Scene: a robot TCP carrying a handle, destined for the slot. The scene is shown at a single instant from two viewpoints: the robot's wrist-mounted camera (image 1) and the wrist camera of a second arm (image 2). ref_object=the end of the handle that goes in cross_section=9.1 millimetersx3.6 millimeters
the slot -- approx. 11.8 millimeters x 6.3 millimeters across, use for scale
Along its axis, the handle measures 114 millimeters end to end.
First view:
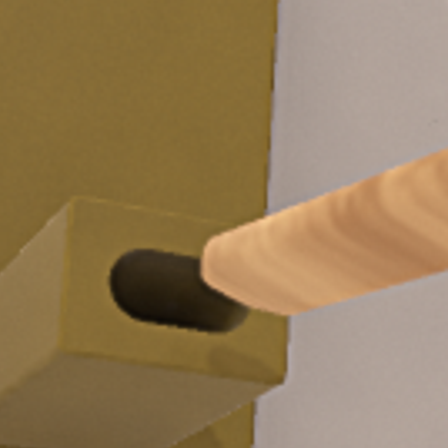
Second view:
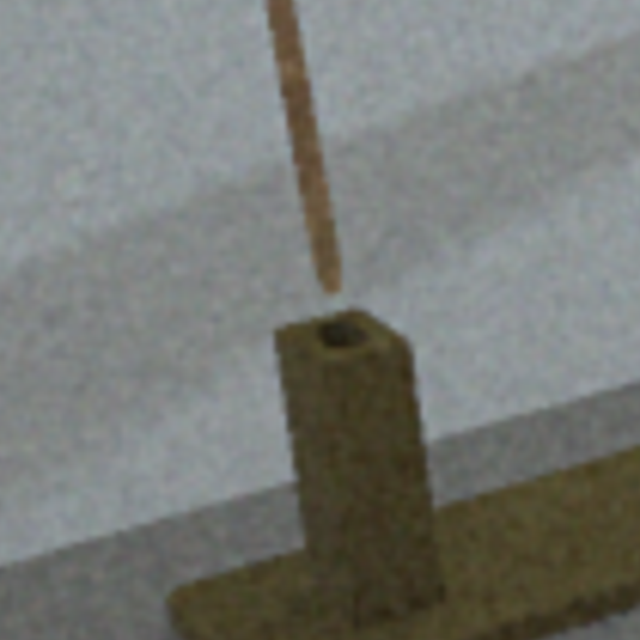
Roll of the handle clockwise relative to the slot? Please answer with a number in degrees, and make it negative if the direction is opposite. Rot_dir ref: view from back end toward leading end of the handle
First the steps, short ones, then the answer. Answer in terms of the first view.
Across its leading end, its midline runs from (203, 267) to (262, 299)
Matched to the slot, that would run from (201, 276) to (264, 290)
So it's rolled about 17° clockwise
=> +17
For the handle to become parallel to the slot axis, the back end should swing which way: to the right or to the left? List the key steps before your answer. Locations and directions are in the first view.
Leading end at (233, 283)
20 mm back along its center line: (359, 241)
If it were straight, that would be at (329, 213)
The difference has a component of 32.4 px to the right
At about 13.62 px/mm, that's 32.4 / 13.62 = 2.4 mm
Its back end leans asin(2.4 / 20) = 7° that way, so its leading end points to the left
=> left
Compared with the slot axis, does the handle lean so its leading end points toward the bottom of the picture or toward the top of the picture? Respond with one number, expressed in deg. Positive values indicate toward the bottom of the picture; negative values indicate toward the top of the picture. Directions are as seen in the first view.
-4
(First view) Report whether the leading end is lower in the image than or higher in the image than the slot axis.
lower
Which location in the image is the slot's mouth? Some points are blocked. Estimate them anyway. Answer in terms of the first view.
(181, 291)
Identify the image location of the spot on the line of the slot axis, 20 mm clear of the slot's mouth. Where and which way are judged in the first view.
(267, 225)
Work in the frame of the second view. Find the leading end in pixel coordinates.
(331, 285)
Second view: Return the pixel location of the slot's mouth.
(340, 334)
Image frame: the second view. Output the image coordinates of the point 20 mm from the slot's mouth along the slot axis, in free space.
(320, 192)
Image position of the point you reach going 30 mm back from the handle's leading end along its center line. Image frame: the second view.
(292, 75)
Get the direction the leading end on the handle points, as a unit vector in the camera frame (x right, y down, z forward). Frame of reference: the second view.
[0.10, 0.89, 0.45]
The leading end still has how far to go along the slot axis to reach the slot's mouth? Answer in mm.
7.6 mm
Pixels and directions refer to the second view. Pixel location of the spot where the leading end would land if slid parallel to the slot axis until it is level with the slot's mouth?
(338, 339)
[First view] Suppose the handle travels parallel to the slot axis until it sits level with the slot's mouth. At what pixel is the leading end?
(202, 306)
